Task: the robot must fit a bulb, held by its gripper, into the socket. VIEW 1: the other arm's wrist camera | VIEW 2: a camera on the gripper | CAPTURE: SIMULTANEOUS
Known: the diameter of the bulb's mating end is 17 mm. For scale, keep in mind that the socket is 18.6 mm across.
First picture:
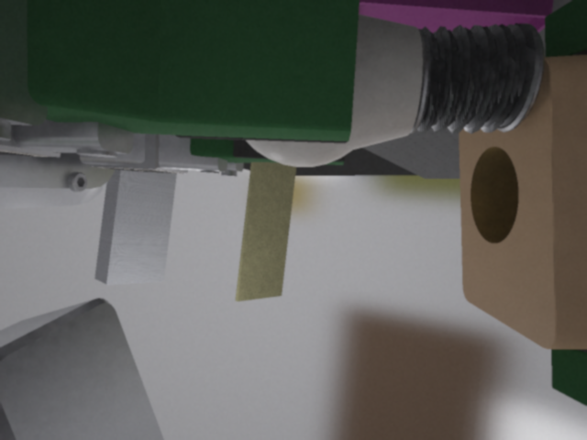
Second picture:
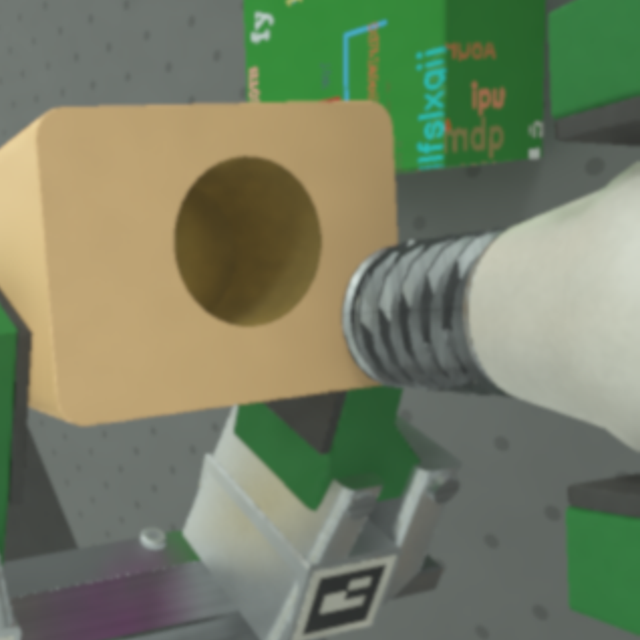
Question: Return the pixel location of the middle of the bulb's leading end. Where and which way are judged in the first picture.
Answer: x=515, y=80
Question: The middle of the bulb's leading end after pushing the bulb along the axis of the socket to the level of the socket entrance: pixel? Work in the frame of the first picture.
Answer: x=518, y=80
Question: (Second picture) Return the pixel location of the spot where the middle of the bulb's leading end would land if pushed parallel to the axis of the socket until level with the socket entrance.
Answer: x=392, y=316
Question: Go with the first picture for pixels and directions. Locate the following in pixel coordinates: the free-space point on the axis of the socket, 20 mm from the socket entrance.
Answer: x=386, y=199
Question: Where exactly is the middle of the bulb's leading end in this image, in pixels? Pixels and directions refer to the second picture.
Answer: x=395, y=316
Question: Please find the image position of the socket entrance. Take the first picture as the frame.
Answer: x=491, y=195
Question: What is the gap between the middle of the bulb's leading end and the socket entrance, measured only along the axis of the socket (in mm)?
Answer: 0 mm
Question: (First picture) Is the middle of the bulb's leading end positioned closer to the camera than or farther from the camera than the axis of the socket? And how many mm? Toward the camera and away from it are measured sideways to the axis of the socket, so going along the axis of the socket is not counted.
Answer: Closer, 6 mm
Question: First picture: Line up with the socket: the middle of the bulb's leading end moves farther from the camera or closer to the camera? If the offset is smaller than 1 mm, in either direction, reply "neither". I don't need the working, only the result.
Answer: Farther
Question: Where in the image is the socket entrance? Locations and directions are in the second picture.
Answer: x=249, y=242
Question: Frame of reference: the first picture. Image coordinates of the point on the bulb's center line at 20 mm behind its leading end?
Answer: x=390, y=84
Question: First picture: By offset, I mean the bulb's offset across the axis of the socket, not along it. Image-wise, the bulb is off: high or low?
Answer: High
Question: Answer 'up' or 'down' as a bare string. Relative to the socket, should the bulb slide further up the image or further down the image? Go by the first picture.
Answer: down
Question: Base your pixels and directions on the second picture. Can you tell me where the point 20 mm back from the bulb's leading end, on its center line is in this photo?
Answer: x=569, y=310
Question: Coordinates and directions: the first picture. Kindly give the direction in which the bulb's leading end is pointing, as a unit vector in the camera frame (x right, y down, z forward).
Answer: [1.00, 0.00, -0.10]
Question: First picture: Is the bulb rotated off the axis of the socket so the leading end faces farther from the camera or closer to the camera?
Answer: Closer
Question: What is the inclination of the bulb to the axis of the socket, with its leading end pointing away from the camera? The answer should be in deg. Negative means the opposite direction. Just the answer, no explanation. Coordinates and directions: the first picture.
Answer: -2
